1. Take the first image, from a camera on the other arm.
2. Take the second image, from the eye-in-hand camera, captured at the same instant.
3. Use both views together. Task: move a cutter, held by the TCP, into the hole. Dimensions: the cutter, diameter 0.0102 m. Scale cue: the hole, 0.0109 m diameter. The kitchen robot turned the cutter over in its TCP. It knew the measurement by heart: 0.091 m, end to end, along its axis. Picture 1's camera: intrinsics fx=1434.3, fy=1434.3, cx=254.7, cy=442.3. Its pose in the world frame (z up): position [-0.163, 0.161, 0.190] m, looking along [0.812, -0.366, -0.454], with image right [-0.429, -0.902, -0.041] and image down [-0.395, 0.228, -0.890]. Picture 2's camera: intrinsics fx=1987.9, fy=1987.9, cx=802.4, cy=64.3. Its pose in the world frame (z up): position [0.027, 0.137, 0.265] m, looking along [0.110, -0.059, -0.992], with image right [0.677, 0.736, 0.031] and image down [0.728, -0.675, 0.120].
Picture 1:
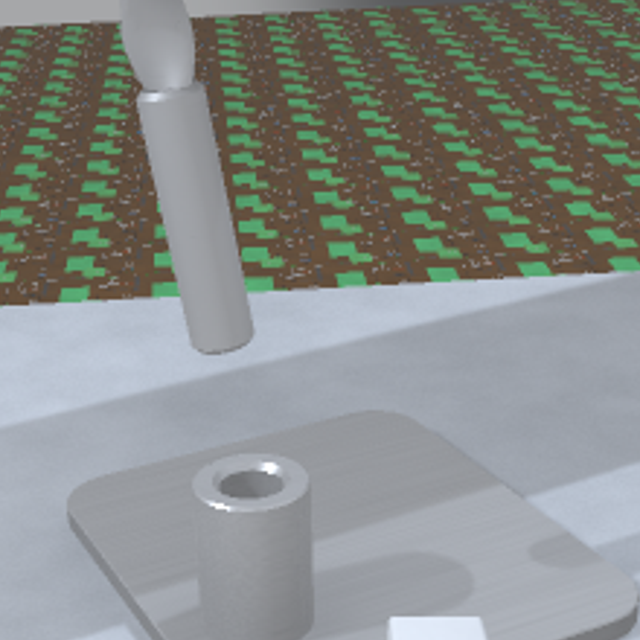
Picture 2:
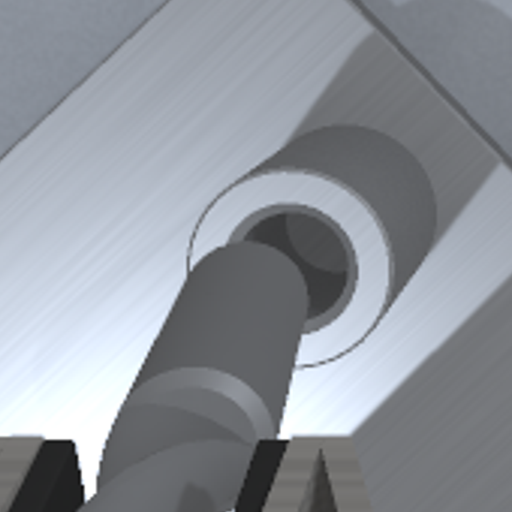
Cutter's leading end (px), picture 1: [224, 344]
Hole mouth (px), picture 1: [251, 479]
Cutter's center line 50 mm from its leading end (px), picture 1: [154, 22]
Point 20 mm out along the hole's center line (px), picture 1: [245, 370]
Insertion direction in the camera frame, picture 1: [0.04, 0.89, 0.45]
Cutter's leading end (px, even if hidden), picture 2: [246, 298]
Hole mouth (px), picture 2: [289, 269]
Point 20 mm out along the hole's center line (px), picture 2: [237, 321]
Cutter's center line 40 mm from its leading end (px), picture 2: [192, 445]
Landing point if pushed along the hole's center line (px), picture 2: [312, 235]
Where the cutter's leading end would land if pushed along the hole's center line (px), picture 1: [232, 487]
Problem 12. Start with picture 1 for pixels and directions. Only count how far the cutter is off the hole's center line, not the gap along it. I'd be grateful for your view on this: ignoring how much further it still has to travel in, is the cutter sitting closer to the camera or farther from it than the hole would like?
closer
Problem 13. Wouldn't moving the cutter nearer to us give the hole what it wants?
No
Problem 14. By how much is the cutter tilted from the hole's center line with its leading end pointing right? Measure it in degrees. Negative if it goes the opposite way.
9
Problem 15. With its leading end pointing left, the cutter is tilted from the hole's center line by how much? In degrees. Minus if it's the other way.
-9
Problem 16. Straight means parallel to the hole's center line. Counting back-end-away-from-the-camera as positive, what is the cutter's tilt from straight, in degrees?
3 degrees
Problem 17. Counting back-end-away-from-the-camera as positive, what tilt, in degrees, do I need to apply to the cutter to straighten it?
-3 degrees
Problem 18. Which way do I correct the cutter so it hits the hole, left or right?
right
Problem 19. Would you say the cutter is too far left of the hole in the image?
Yes
